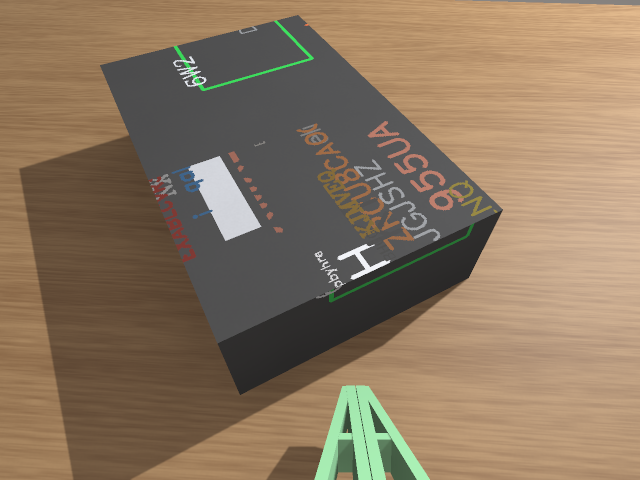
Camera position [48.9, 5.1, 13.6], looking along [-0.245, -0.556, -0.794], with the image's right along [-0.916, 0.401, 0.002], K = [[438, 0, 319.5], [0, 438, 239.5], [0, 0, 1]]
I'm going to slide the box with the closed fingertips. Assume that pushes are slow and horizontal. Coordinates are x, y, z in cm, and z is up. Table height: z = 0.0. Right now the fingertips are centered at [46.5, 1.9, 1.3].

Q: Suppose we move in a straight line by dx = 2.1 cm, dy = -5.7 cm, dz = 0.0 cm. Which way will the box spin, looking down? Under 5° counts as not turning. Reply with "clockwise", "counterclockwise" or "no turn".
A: clockwise
